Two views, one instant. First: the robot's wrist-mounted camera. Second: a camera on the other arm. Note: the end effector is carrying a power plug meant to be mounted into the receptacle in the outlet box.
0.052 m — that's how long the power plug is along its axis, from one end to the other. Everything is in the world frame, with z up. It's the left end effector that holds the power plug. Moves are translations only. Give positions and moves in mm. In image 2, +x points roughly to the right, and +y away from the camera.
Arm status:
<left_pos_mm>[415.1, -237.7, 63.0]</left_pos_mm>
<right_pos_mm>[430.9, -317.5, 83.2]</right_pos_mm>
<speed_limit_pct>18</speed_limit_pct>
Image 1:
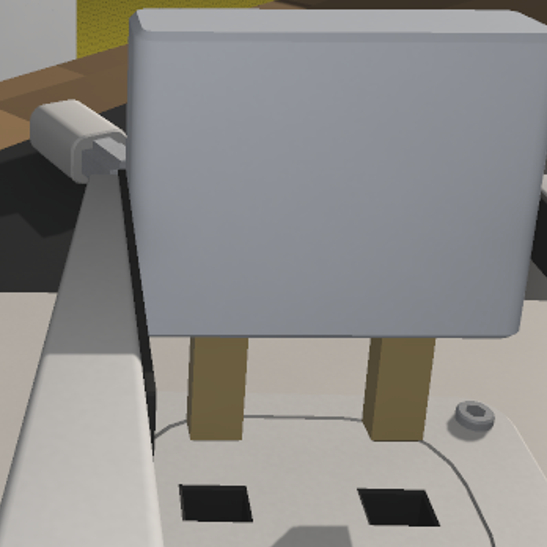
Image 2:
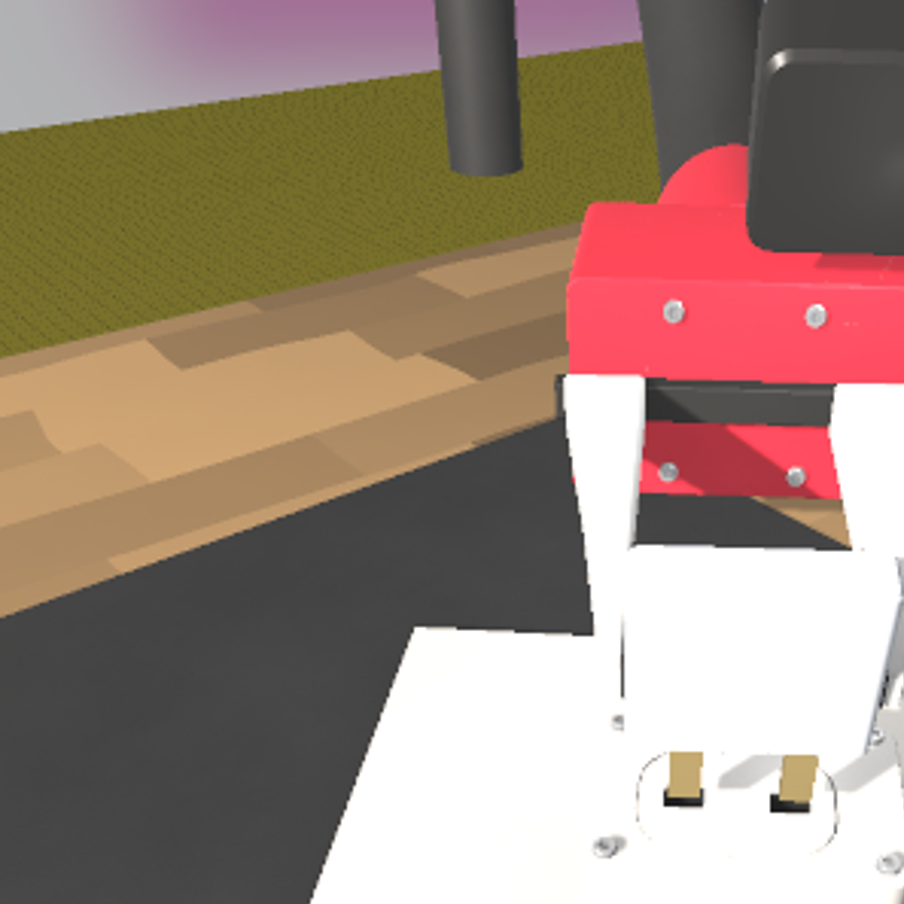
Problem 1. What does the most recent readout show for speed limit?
18%
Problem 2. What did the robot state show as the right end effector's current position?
[430.9, -317.5, 83.2]
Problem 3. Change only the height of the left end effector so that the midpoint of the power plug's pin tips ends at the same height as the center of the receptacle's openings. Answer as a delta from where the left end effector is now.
[0.0, 0.0, -6.5]
